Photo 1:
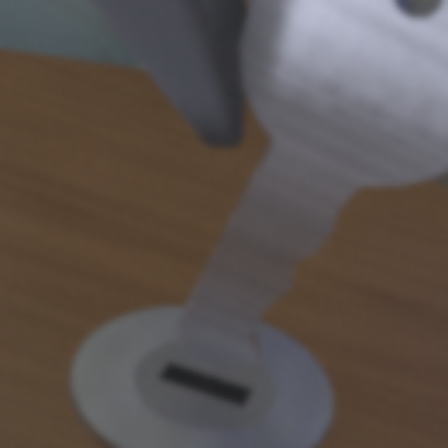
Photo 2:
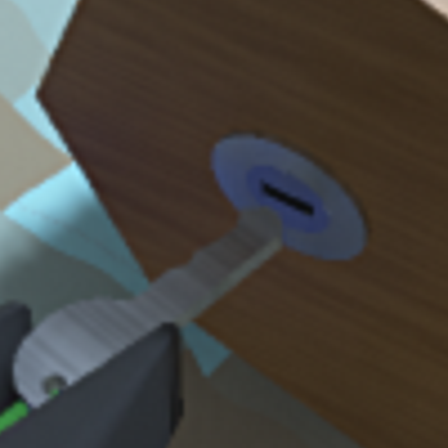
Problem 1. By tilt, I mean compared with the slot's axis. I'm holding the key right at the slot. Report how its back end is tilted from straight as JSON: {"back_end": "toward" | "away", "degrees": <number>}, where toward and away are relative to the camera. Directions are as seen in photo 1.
{"back_end": "toward", "degrees": 4}
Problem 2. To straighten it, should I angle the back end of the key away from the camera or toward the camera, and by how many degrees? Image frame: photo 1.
Away from the camera, 4 degrees
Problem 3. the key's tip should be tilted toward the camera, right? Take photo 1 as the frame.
yes
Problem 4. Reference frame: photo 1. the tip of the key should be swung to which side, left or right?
right
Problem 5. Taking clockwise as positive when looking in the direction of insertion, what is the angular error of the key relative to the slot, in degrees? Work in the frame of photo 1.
-13°
